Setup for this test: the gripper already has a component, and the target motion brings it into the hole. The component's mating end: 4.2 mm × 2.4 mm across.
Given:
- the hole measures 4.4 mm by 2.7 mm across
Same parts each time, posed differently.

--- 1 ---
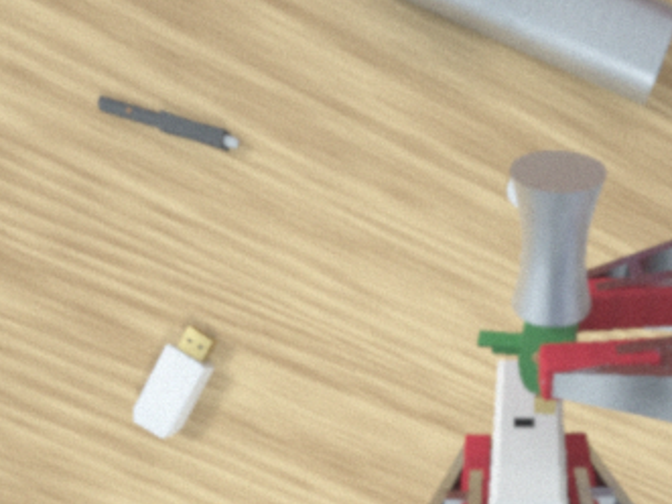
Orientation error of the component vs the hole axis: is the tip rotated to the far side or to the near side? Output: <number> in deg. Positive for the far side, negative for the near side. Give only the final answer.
-1

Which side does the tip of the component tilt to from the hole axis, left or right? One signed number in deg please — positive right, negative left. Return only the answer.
0

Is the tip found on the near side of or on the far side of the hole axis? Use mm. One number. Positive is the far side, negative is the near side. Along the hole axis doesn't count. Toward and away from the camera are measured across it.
-0.1

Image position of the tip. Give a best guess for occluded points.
(545, 410)

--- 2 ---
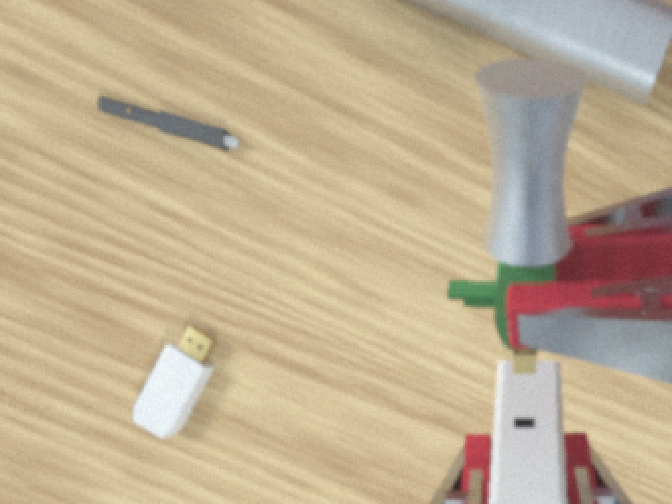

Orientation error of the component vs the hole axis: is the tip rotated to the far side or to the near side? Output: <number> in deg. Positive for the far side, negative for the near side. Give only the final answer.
0

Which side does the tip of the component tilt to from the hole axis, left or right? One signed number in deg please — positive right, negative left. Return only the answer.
-1

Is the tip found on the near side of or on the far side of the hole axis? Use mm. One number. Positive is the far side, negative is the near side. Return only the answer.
0.0

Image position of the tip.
(524, 369)

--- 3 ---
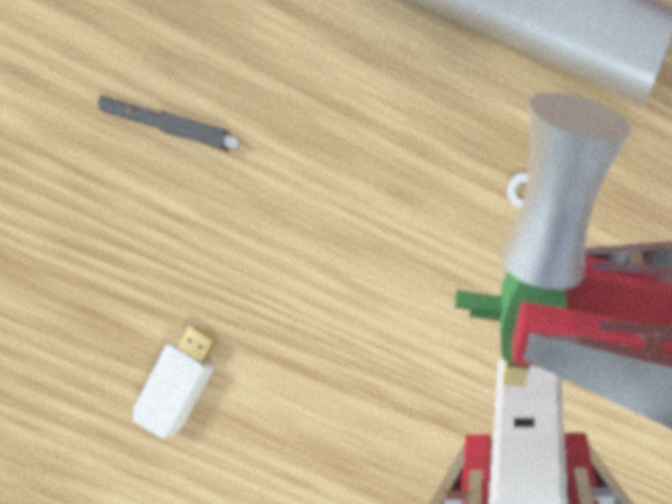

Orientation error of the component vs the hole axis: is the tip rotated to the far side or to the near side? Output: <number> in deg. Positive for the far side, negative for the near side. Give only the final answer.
-1

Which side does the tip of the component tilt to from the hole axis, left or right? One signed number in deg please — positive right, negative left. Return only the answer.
-11

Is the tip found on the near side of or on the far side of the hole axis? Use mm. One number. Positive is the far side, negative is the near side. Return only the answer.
0.0

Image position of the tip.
(513, 381)

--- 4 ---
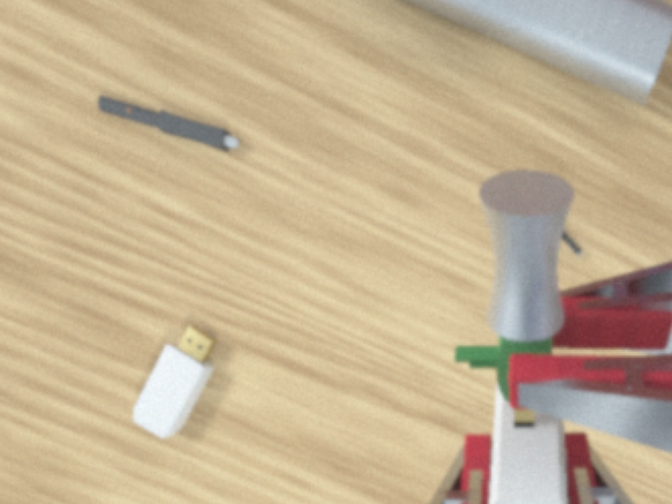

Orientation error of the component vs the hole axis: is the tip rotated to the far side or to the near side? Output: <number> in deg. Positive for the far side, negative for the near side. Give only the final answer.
0

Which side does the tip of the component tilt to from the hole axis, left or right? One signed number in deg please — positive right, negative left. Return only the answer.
0

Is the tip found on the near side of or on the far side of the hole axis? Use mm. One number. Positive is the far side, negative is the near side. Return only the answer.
0.0

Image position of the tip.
(524, 417)

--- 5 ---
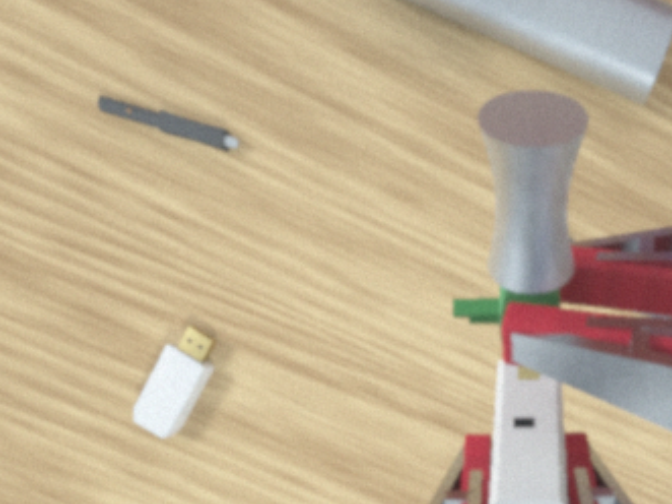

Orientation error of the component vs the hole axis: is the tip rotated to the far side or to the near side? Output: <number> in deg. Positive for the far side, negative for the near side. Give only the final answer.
6

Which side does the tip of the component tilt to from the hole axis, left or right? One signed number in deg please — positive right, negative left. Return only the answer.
0

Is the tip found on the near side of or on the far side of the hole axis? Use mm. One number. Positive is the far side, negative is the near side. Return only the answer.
1.3

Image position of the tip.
(528, 374)

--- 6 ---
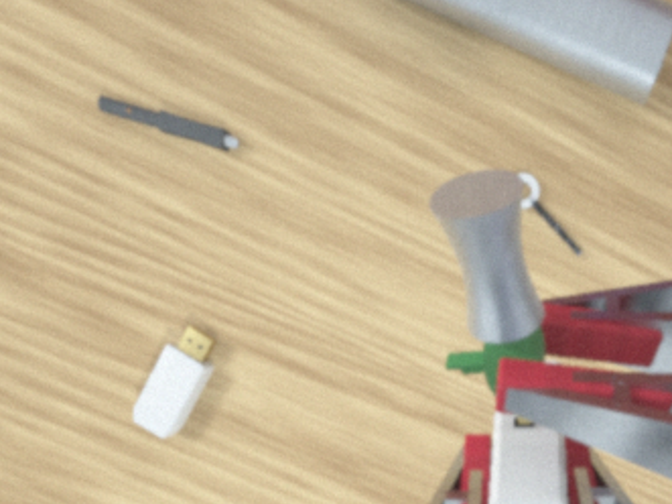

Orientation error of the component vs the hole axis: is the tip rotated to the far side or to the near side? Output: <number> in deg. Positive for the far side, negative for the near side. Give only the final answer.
0

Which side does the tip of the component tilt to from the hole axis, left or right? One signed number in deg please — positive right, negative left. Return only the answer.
10

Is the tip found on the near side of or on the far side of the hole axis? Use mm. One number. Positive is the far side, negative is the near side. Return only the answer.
-1.1

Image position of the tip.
(529, 418)

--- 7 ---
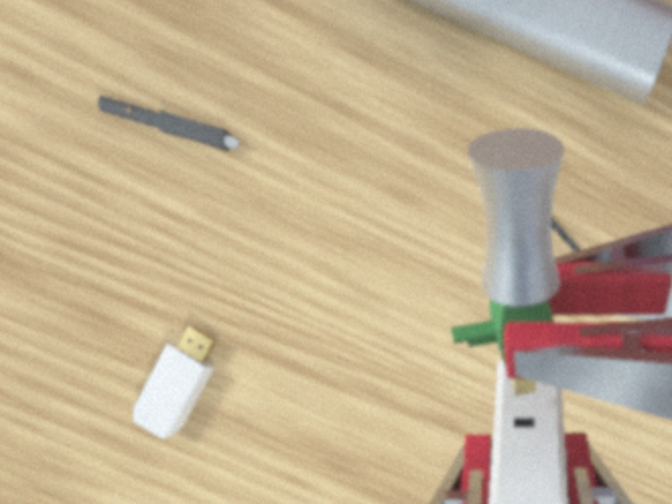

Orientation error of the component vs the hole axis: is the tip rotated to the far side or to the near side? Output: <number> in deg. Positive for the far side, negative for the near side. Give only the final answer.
0

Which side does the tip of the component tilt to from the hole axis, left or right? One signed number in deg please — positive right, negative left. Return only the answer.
2

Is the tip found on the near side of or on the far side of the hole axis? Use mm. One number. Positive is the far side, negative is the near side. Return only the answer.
3.8

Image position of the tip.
(524, 390)

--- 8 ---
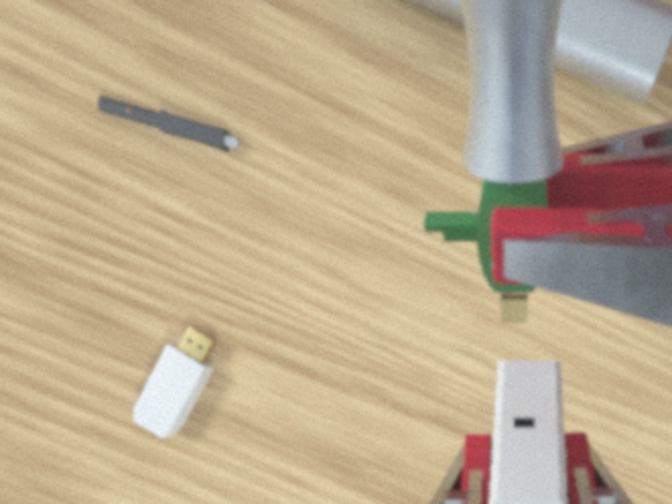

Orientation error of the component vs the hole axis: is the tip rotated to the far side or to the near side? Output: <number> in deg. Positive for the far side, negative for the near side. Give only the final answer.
0

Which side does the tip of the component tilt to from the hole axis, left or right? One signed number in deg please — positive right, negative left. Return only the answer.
0

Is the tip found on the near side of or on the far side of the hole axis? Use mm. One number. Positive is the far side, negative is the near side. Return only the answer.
-0.4

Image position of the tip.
(514, 318)
